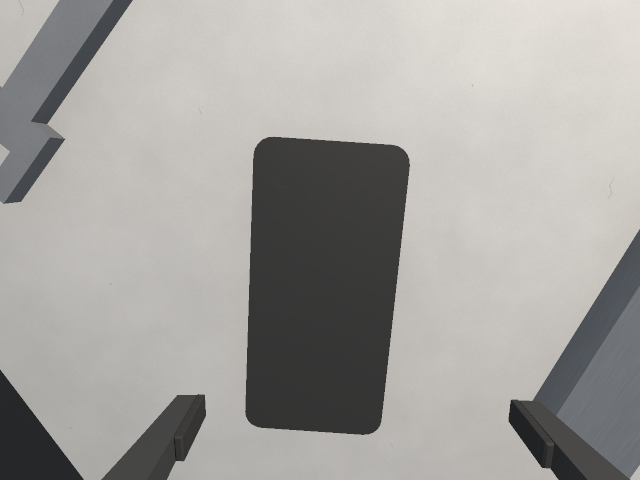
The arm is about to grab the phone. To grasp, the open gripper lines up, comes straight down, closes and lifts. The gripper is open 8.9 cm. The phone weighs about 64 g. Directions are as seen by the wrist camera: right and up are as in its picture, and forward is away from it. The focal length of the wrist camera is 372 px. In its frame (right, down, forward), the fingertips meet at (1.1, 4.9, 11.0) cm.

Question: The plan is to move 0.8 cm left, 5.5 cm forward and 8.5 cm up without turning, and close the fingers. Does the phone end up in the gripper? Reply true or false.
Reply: true
